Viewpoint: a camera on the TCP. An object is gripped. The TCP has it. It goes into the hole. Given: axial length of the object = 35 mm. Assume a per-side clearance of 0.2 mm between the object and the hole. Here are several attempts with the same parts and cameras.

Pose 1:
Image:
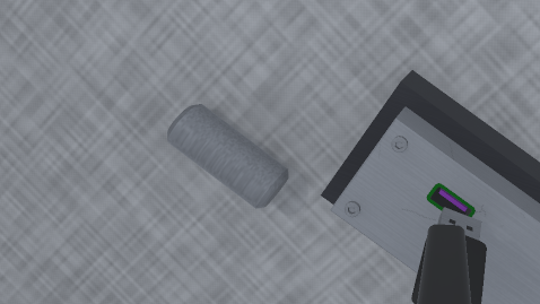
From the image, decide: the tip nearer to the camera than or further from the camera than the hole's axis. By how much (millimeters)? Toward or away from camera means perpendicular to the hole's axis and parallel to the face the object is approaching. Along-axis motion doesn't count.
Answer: 2.2 mm further
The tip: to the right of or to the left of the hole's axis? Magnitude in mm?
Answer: 4.0 mm right
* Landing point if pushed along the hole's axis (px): (461, 214)

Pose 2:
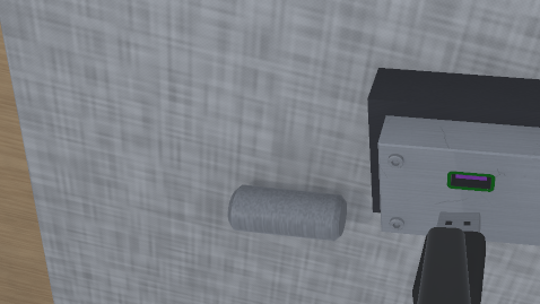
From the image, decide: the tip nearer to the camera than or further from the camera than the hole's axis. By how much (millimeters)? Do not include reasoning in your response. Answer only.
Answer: 4.7 mm further
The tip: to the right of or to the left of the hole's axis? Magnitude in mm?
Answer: 2.2 mm left
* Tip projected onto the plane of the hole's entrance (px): (462, 192)

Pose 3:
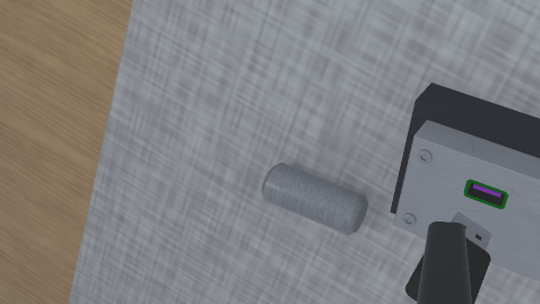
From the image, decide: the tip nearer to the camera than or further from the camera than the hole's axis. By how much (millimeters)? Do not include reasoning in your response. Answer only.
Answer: 3.2 mm nearer
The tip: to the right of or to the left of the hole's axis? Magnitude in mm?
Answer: 0.3 mm right
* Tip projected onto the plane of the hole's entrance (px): (489, 187)

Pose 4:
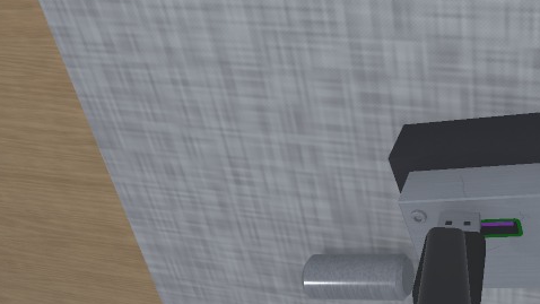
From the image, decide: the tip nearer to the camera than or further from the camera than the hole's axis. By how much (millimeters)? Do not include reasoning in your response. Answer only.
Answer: 1.1 mm nearer
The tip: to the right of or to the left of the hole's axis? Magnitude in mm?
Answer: 11.3 mm left
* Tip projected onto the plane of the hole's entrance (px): (461, 216)

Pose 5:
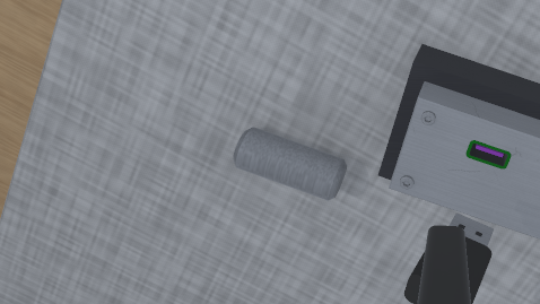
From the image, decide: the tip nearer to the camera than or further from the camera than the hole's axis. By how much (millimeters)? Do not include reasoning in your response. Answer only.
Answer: 7.3 mm further
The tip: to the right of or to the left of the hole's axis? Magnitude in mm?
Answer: 1.9 mm left
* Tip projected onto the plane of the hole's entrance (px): (480, 172)
